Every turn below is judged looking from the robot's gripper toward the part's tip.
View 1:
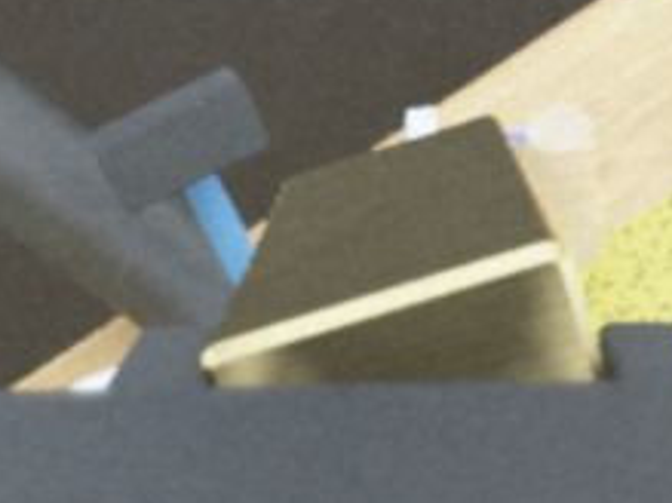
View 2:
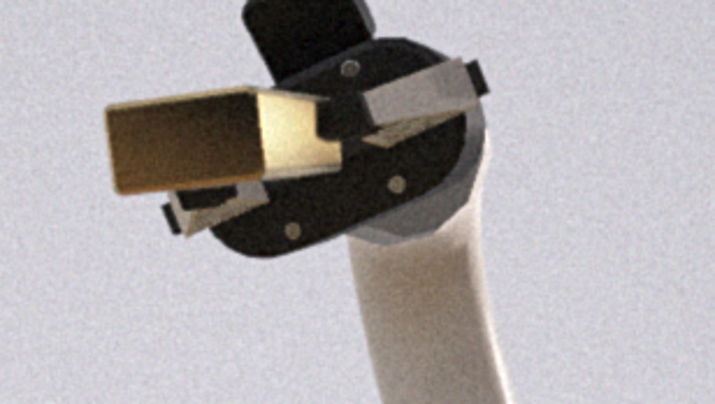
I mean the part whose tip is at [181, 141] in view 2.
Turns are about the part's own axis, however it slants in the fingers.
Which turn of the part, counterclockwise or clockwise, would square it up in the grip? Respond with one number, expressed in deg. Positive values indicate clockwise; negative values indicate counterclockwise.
+17

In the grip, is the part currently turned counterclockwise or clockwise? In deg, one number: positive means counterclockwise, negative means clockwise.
+17

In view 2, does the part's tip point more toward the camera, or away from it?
Toward
